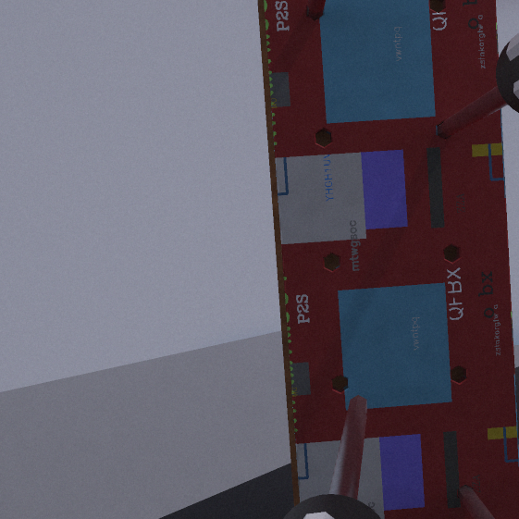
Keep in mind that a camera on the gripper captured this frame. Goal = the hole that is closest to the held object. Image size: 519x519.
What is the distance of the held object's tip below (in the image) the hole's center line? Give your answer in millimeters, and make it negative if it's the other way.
-2.2
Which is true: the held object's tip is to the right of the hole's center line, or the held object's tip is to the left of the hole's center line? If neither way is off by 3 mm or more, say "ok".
ok
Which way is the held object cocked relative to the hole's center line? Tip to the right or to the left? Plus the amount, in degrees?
9° right
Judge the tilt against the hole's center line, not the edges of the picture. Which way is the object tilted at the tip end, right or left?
Right
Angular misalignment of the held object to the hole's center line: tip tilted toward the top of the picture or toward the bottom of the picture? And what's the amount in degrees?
1° up
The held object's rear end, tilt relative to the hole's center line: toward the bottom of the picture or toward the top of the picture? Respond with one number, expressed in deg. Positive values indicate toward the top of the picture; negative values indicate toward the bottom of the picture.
-1
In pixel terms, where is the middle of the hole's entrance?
(340, 384)
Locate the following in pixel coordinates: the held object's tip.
(358, 403)
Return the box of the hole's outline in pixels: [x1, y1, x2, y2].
[332, 375, 348, 392]
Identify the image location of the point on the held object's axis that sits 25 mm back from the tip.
(352, 439)
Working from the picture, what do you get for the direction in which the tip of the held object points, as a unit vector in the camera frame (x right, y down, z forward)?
[0.12, -0.07, 0.99]
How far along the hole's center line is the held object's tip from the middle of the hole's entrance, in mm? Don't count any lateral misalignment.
Unclear from nearly end-on: probably 19 to 38 mm. A look from the side would settle it.
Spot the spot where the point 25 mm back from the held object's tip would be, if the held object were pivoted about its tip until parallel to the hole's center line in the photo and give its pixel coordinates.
(375, 437)
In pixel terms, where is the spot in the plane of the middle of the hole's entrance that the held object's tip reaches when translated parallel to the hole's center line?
(345, 375)
